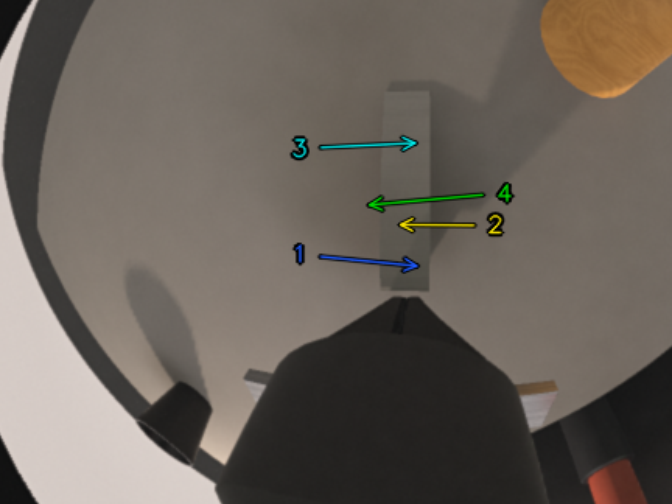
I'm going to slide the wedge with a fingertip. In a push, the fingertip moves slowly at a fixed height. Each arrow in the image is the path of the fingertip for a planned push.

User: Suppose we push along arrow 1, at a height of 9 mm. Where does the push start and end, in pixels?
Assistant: From [320, 256] to [416, 265]

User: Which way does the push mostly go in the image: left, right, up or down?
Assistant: right

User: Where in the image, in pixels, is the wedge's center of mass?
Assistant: [406, 208]

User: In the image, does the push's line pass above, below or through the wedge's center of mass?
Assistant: Below it

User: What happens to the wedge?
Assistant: It slides, and turns counterclockwise by about 35° (seen from above).
